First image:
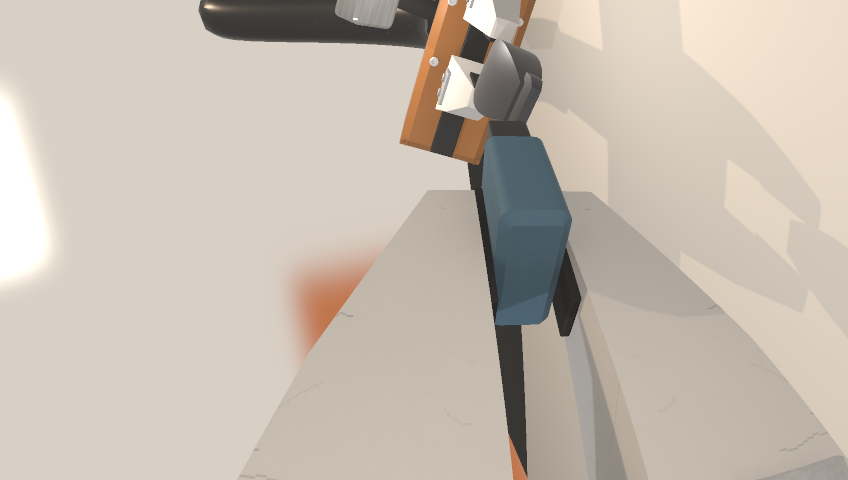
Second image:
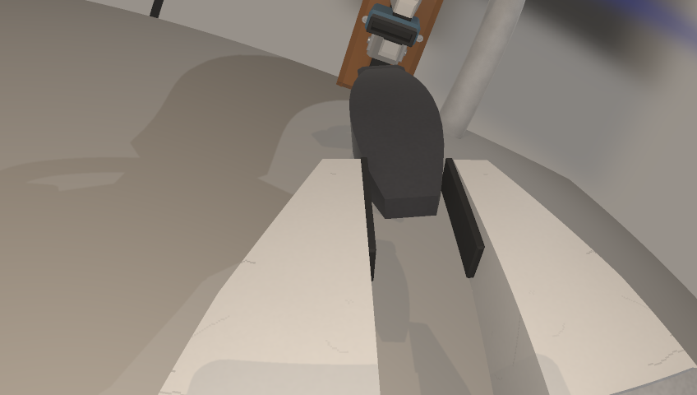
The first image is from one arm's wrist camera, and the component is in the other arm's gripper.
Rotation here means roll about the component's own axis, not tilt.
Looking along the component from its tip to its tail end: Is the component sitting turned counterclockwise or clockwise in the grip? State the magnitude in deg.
clockwise, 5°

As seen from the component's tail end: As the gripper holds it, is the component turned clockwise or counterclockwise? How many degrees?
counterclockwise, 5°

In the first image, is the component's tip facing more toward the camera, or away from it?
toward

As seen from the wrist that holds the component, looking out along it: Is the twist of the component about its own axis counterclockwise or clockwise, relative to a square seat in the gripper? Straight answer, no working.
counterclockwise

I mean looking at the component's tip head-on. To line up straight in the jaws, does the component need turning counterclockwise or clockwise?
counterclockwise
